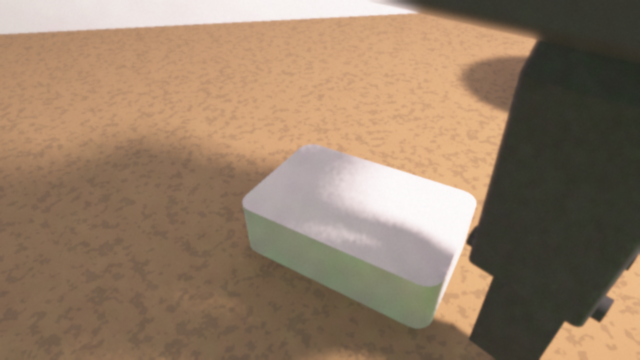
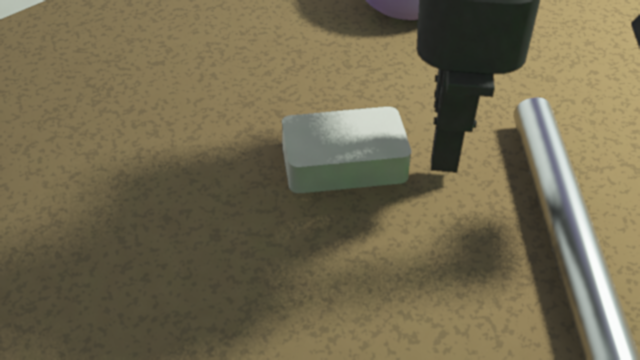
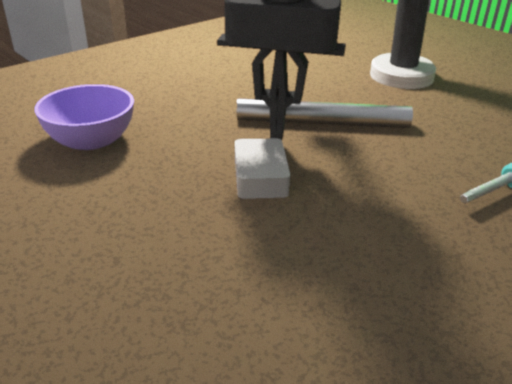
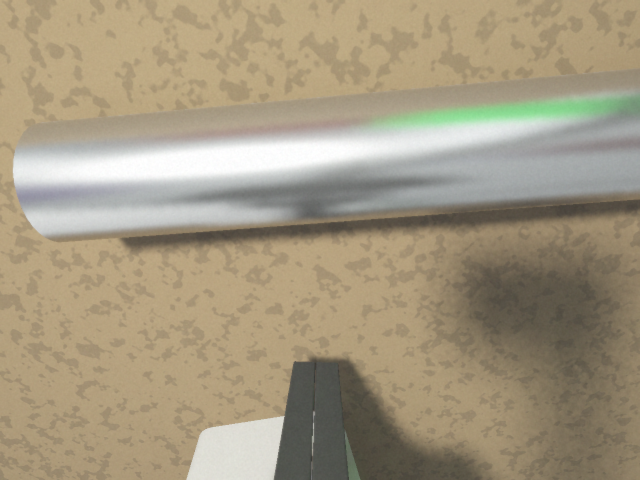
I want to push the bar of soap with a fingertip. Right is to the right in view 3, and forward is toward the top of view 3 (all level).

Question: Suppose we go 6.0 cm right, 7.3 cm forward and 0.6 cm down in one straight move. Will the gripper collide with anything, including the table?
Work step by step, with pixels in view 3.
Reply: Path of the gripper's tip: [276, 139] to [323, 115]
Height above the table: 1.0 cm to 0.5 cm
After 5.4 cm, a finger hits the steel rod at [300, 116].
Answer: Yes
